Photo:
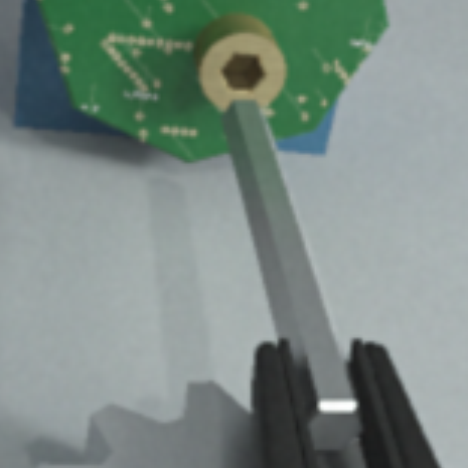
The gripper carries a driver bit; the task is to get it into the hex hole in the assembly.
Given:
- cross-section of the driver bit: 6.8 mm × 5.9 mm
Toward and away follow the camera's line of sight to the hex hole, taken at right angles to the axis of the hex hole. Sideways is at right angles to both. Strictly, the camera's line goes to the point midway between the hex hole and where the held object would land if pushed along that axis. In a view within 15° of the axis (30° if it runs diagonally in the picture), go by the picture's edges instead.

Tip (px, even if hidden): [242, 116]
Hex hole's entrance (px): [243, 73]
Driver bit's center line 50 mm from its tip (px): [299, 307]
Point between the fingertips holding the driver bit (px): [316, 362]
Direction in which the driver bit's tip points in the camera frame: [-0.01, -0.60, 0.80]
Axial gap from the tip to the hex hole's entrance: 13.7 mm
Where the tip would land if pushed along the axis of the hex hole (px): [229, 80]
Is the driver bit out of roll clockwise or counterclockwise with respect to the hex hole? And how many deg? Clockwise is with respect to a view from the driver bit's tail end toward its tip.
Counterclockwise, 6.3°
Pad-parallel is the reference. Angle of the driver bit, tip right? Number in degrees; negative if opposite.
-0.6
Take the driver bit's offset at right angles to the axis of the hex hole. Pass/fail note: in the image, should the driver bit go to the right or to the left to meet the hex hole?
To the right
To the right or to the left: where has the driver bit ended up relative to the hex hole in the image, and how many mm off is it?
To the left, 2.4 mm
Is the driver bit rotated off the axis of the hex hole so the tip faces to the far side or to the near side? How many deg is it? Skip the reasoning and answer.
Far side, 0.9°
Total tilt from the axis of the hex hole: 1.6°
